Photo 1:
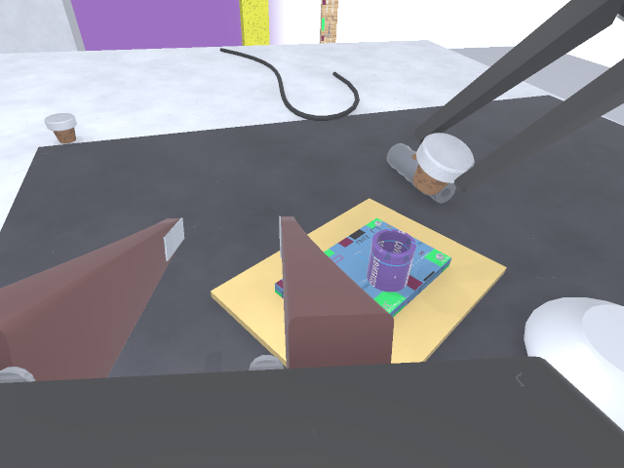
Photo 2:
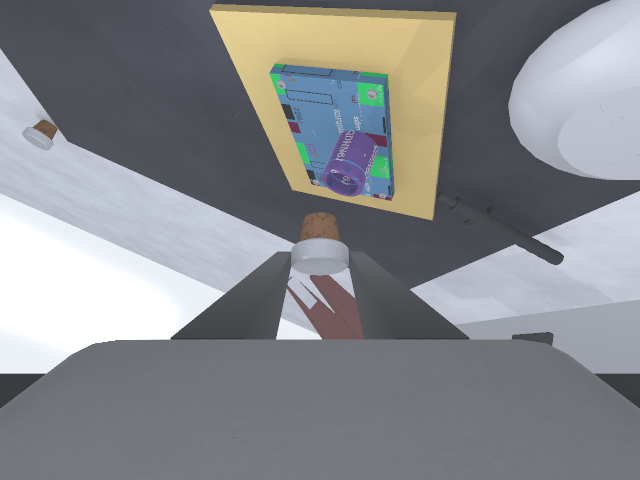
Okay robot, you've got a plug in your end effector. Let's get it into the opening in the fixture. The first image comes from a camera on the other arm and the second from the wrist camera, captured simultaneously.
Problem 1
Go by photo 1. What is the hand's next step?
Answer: Swing the plug's tail end 16 degrees left and 14 degrees farther from the camera, pivoting on its leading end. Shift the plug 9.7 mm left and 12.4 mm closer to the camera. Then guide it straight in.
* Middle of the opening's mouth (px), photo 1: (394, 241)
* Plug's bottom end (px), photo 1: (426, 183)
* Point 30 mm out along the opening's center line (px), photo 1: (403, 194)
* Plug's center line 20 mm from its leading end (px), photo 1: (446, 155)
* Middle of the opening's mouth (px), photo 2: (341, 183)
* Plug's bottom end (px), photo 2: (320, 219)
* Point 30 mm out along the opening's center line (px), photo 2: (321, 231)
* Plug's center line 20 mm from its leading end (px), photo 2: (320, 260)
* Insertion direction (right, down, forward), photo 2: [0.36, -0.86, 0.37]
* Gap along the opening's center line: 31.4 mm
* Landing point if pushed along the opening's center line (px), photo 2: (342, 166)
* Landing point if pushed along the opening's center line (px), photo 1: (415, 232)
